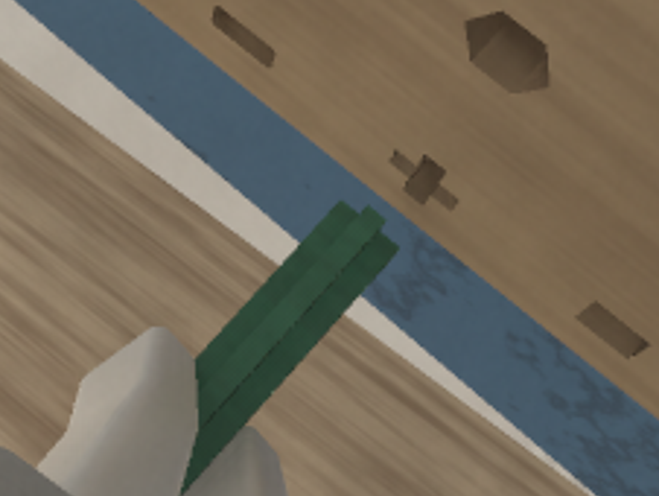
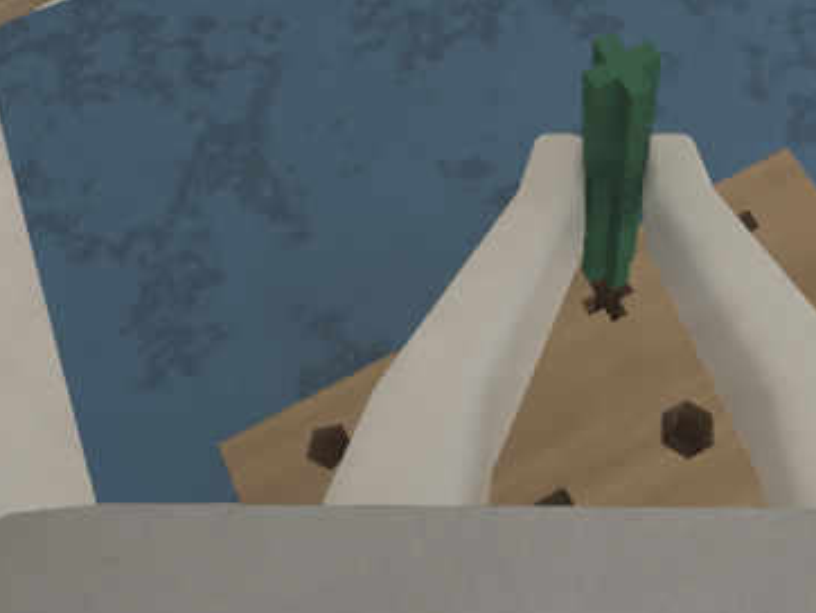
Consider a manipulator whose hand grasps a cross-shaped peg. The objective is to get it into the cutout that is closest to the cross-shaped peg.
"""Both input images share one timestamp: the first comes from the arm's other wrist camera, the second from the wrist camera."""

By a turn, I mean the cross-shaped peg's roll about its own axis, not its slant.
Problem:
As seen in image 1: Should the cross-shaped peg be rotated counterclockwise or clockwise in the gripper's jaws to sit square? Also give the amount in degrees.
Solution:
Clockwise, 29.5°
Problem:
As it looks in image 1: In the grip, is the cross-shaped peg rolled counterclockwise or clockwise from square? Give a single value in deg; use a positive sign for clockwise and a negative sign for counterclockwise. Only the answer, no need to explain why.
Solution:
-29.5
